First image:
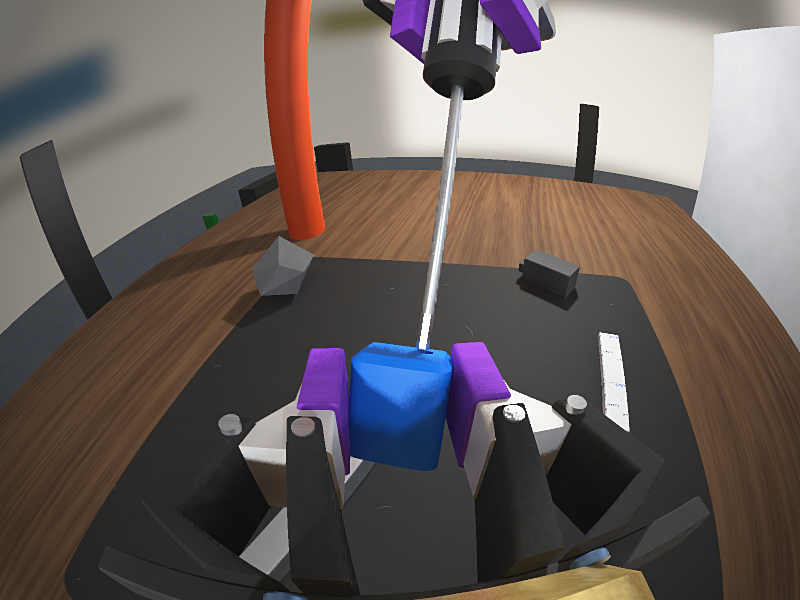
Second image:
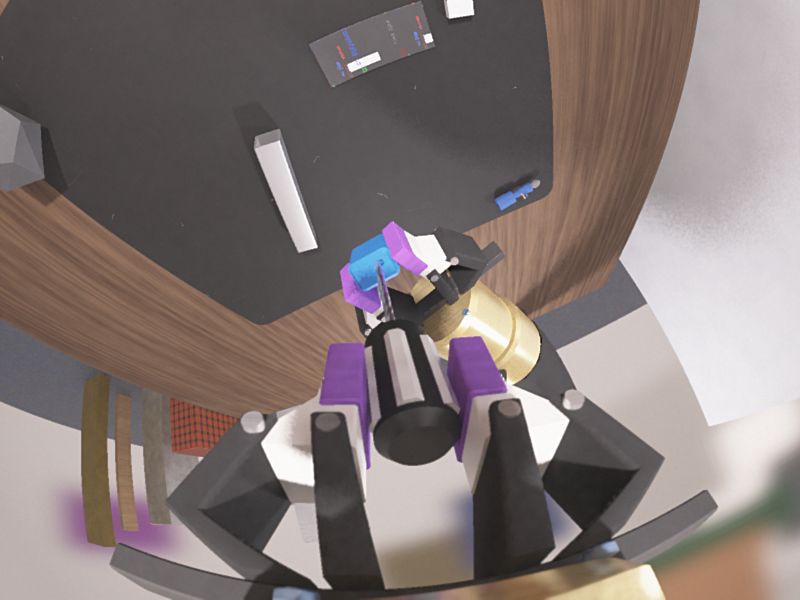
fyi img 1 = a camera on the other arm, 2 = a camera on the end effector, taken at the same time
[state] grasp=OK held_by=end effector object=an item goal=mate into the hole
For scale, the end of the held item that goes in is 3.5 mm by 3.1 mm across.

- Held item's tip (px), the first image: [422, 349]
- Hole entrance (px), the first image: [426, 352]
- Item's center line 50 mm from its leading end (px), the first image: [448, 165]
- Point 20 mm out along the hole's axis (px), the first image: [434, 277]
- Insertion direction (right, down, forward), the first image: [-0.09, 0.99, 0.05]
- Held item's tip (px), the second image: [377, 262]
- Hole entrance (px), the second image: [380, 262]
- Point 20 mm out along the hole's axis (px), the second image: [381, 277]
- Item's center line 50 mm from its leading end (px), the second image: [387, 307]
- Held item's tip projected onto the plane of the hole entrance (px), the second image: [377, 261]
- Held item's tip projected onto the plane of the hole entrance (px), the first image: [422, 350]
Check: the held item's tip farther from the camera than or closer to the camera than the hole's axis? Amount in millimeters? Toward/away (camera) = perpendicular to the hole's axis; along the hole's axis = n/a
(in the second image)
Closer, 0.5 mm
